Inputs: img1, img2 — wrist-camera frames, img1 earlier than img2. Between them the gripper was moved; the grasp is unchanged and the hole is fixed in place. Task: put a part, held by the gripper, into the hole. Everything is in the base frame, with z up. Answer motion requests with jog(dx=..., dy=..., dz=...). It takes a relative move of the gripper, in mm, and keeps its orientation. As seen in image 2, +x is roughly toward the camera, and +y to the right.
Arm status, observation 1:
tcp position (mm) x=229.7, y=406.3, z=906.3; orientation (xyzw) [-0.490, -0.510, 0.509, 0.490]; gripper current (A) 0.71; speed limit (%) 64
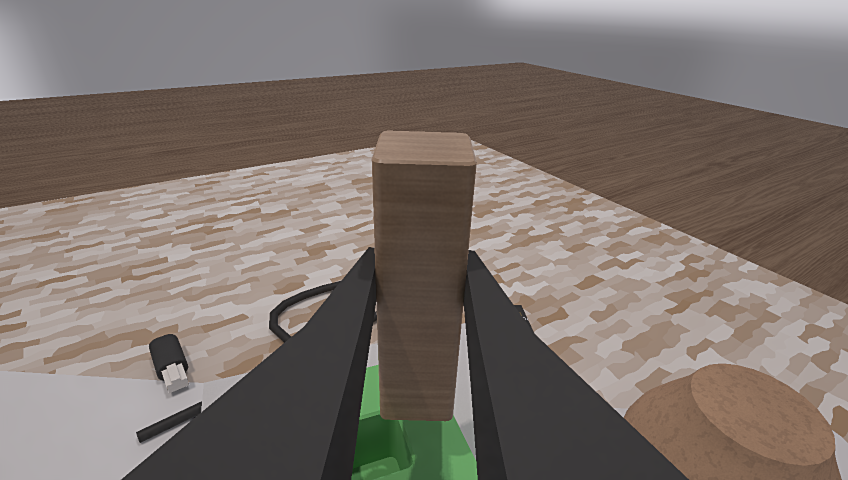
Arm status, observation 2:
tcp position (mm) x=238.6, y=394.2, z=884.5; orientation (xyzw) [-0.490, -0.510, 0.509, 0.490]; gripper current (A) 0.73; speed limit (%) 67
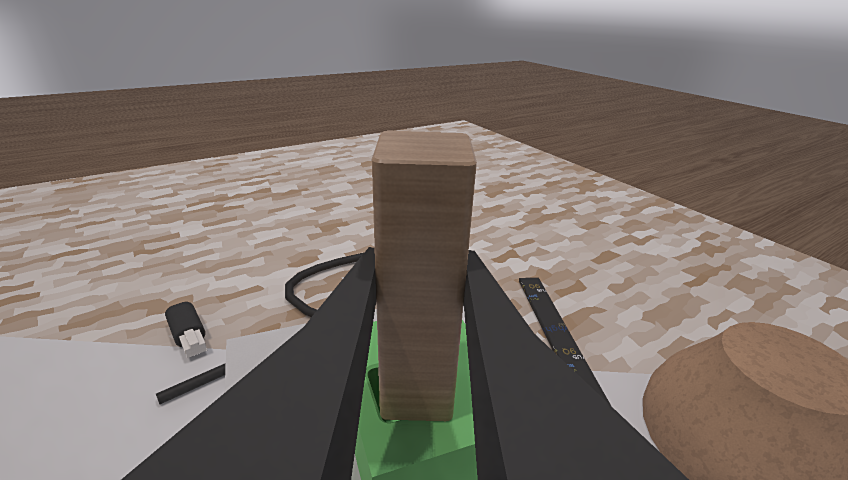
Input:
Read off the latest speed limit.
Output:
67%

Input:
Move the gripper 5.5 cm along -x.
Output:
jog(dx=-55.0, dy=0.0, dz=0.0)
